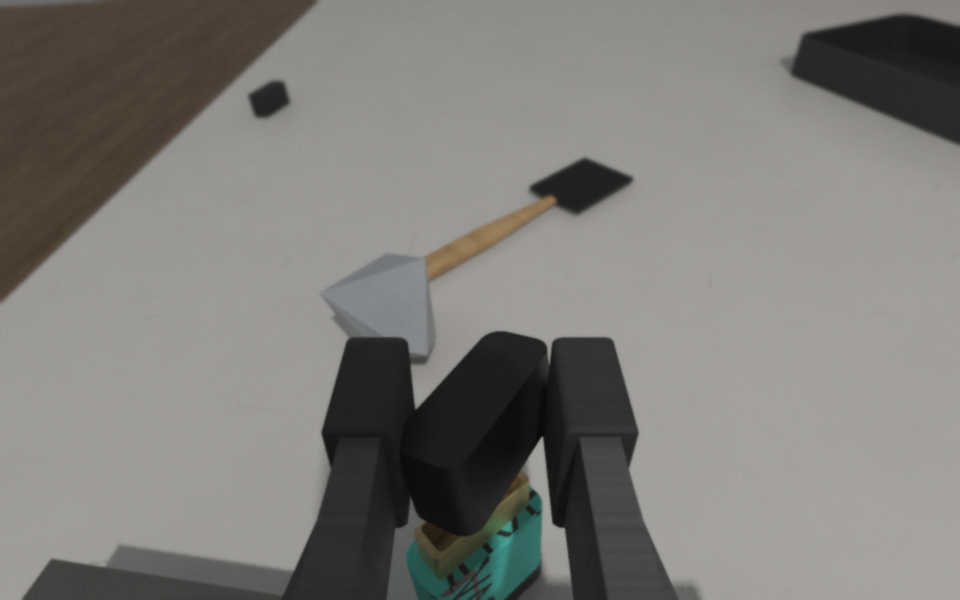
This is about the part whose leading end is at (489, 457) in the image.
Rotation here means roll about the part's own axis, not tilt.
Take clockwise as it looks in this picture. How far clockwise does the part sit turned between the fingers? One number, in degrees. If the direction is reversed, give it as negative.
+32
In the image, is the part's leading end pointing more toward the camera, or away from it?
away
